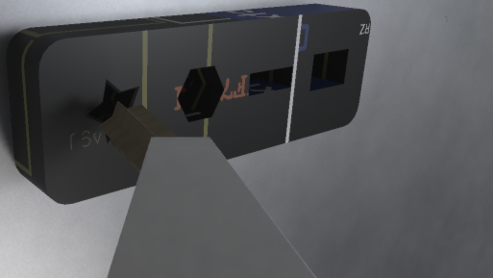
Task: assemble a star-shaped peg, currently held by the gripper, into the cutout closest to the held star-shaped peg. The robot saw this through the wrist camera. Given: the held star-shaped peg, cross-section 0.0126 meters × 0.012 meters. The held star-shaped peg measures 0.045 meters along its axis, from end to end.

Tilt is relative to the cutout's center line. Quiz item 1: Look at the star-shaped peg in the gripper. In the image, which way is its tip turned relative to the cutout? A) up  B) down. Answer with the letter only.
A

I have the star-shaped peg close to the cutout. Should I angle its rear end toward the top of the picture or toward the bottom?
Top

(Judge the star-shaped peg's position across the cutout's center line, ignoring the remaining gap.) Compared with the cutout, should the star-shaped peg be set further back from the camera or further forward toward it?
Further back

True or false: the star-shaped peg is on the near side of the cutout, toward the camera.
True

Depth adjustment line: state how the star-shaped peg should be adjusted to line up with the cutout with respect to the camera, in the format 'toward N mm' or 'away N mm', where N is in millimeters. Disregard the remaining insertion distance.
away 3 mm

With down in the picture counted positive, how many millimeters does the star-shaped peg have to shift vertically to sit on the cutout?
-2 mm

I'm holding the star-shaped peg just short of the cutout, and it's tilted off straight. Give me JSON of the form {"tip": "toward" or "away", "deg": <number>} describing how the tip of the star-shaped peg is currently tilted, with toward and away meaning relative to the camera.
{"tip": "toward", "deg": 8.2}
